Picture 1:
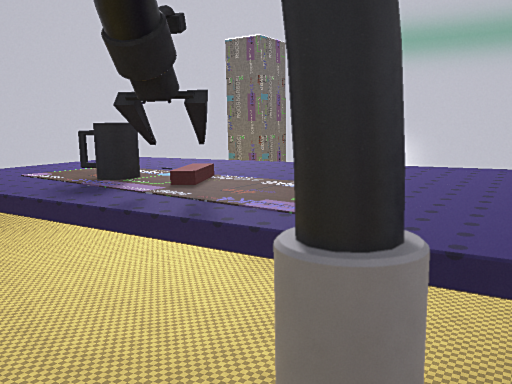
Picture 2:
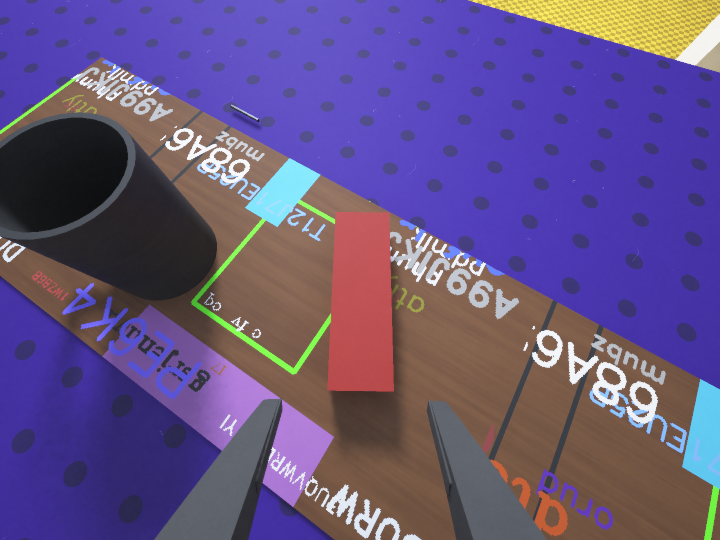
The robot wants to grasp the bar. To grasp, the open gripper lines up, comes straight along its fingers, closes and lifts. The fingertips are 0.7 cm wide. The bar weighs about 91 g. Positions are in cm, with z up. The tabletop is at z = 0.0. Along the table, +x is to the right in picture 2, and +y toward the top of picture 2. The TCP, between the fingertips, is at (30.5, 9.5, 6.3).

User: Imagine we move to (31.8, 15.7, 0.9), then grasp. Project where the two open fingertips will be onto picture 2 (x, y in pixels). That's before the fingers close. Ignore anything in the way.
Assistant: (325, 303) and (421, 304)

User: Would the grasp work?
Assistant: Yes

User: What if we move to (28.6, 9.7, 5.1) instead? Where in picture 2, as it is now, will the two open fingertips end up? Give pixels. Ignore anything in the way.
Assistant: (247, 398) and (382, 399)

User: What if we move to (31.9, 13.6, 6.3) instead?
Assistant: (317, 314) and (448, 316)
